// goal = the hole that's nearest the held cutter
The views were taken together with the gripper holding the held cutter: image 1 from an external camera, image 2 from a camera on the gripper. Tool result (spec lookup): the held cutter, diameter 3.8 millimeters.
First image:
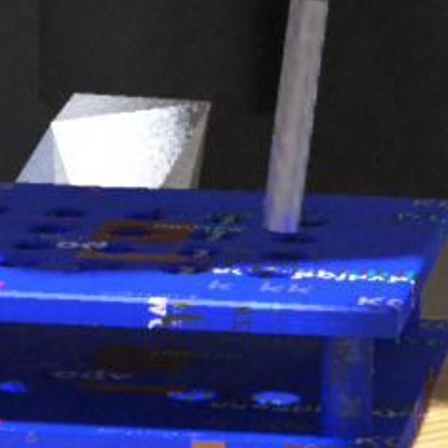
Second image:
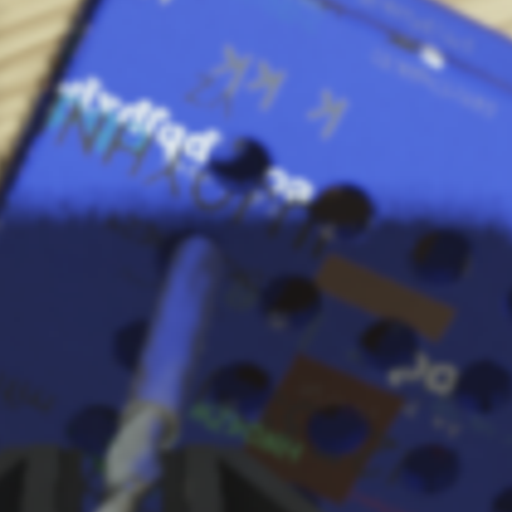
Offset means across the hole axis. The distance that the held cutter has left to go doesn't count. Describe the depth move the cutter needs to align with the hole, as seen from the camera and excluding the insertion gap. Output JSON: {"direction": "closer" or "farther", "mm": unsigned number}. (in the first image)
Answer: {"direction": "farther", "mm": 1.7}
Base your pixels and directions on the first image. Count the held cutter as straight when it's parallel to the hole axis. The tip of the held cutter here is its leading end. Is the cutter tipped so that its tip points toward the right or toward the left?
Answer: Its tip points toward the left.
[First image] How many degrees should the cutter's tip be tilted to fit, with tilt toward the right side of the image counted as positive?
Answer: 7°
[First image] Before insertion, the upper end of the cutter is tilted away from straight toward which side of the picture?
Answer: Right
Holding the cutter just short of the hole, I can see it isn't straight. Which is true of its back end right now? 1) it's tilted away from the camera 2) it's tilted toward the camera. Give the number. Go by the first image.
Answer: 1
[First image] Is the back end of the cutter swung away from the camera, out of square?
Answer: Yes
